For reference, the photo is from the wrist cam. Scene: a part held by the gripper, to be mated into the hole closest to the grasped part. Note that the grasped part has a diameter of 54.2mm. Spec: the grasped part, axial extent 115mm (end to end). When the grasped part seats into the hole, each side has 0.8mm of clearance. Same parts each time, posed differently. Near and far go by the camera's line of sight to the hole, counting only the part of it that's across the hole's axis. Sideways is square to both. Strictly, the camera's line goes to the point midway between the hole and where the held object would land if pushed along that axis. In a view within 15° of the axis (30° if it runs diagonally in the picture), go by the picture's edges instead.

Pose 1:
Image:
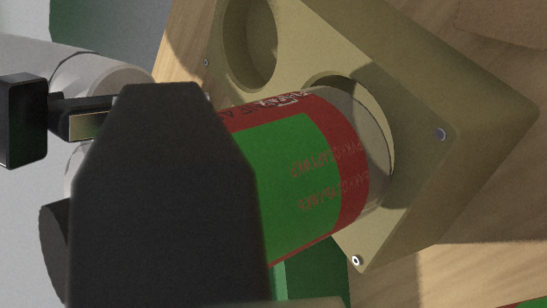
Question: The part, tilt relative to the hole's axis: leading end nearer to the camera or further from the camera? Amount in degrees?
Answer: 8.4° further
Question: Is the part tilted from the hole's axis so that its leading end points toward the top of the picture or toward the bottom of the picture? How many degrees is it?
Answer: 4.1° up

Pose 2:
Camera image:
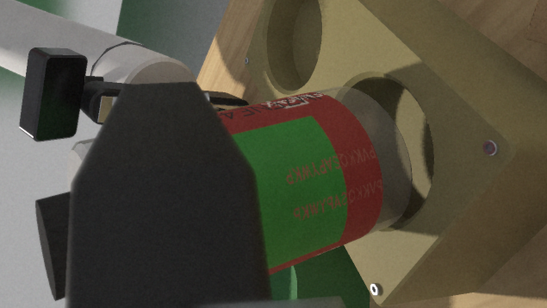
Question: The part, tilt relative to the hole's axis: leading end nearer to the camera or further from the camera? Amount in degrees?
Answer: 5.3° further
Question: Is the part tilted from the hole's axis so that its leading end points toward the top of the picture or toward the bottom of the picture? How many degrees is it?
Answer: 11.3° up

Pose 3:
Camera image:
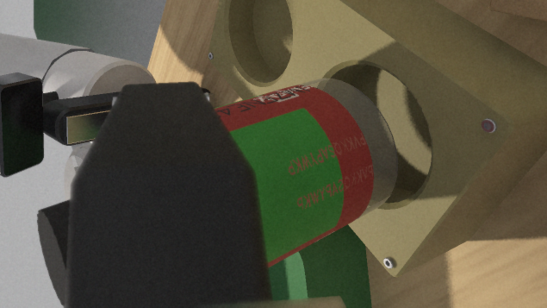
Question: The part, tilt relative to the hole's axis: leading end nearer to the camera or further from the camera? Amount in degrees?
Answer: 3.8° further
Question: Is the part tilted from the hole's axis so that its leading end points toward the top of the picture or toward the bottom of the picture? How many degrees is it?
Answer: 3.3° up

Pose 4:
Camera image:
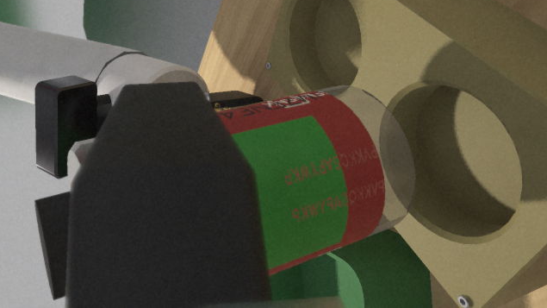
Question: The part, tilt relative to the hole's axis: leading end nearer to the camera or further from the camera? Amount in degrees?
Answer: 1.6° further
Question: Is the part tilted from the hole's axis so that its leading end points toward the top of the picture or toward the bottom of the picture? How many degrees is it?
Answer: 2.2° up

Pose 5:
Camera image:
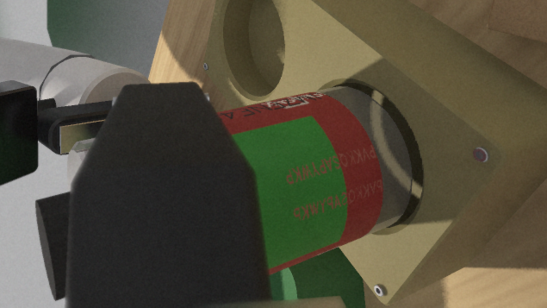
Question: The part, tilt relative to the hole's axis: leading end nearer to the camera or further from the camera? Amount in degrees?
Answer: 0.0°
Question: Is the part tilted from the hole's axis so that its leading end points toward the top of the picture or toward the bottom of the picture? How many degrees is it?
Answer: 0.0°

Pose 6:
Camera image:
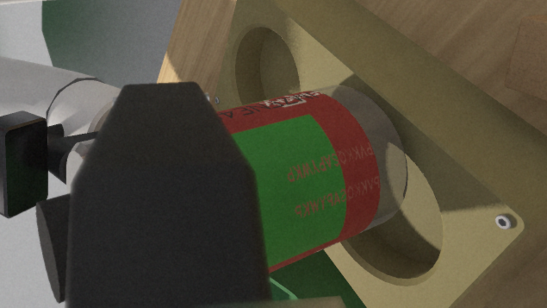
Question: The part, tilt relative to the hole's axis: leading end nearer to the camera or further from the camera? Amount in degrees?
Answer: 1.2° further
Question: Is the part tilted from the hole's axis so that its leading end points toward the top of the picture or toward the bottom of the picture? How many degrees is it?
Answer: 0.8° up

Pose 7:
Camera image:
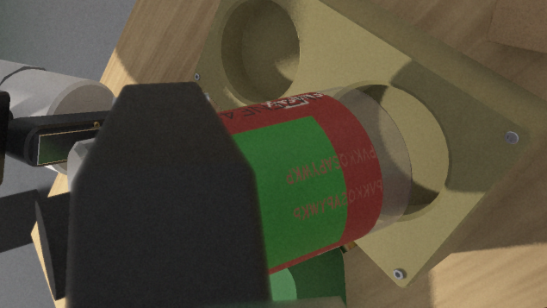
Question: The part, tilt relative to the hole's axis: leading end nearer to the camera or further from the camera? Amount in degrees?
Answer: 14.4° nearer

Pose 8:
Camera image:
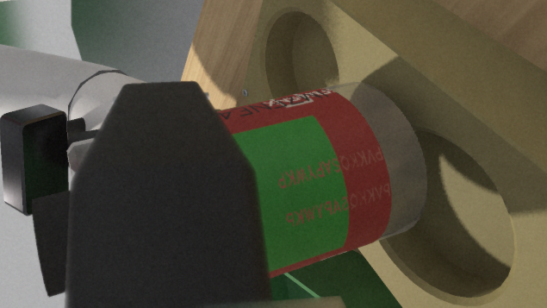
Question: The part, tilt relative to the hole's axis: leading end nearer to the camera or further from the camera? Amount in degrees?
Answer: 5.0° nearer
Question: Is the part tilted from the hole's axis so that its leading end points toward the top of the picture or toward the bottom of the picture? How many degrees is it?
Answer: 1.2° down
